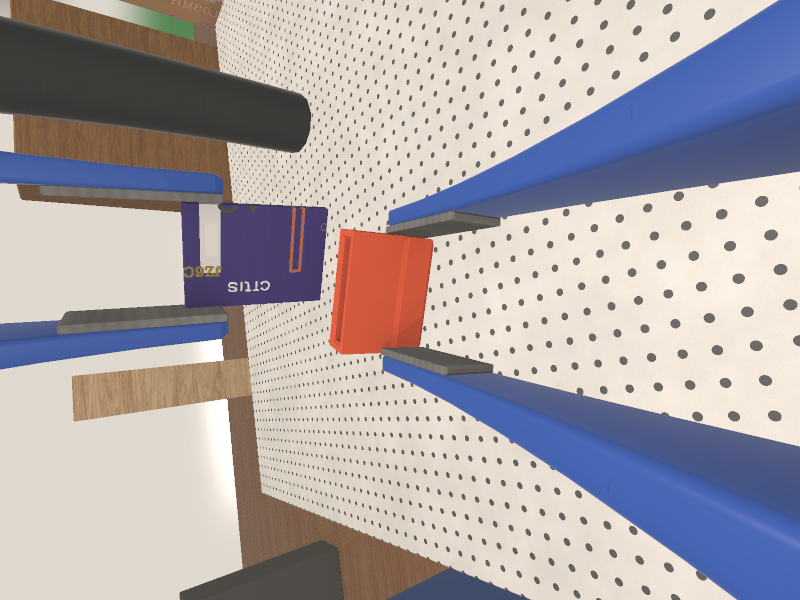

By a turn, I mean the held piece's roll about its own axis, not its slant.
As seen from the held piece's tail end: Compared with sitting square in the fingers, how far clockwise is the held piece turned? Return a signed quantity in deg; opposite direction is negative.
12
